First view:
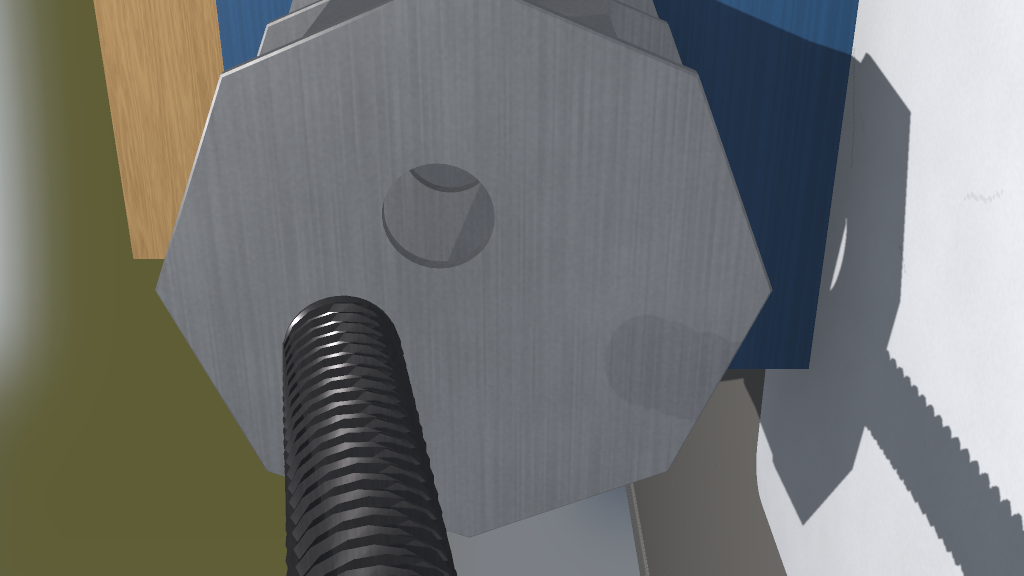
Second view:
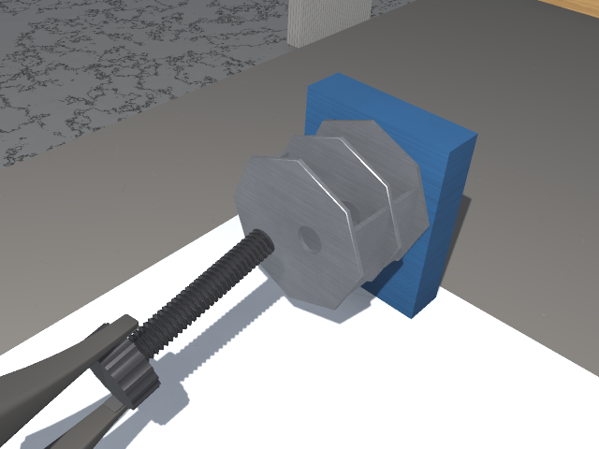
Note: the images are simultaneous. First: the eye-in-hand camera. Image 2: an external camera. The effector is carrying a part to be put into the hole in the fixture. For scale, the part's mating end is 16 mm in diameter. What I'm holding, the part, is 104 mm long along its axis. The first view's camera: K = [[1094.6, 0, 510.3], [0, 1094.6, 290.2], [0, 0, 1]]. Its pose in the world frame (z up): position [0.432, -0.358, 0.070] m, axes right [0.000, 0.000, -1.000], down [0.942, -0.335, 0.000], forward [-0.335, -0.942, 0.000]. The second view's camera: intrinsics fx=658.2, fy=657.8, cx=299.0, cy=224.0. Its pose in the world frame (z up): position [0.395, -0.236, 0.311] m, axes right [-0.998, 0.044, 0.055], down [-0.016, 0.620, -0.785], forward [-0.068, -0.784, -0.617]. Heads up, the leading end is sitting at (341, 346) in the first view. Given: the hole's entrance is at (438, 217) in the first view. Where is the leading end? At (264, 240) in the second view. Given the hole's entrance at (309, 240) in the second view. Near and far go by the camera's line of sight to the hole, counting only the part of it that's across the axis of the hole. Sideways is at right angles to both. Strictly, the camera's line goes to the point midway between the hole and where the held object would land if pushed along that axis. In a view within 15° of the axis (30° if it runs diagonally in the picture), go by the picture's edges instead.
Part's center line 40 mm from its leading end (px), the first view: (364, 522)
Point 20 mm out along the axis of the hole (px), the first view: (429, 271)
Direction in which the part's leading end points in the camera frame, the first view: [-0.20, -0.41, 0.89]
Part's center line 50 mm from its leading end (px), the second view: (193, 301)
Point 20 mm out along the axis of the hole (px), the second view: (284, 256)
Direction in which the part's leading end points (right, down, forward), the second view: [0.66, -0.58, 0.48]
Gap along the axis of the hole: 28 mm
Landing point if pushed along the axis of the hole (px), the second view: (301, 217)
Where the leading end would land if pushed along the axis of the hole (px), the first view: (366, 260)
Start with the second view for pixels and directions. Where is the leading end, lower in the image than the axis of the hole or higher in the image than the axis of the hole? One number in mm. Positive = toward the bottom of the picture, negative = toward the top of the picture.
-13
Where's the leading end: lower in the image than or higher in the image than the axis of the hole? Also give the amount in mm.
Higher, 13 mm
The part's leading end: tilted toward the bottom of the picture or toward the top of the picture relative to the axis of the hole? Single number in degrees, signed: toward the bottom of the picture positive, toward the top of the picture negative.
-8
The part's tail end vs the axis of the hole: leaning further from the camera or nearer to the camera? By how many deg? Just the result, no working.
Further, 8°
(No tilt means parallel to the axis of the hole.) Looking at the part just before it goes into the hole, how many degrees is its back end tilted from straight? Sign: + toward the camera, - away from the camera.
-8°
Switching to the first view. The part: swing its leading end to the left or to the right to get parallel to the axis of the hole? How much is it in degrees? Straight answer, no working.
Right, 11°
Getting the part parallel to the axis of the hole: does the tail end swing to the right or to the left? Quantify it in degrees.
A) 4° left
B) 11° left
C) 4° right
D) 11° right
B
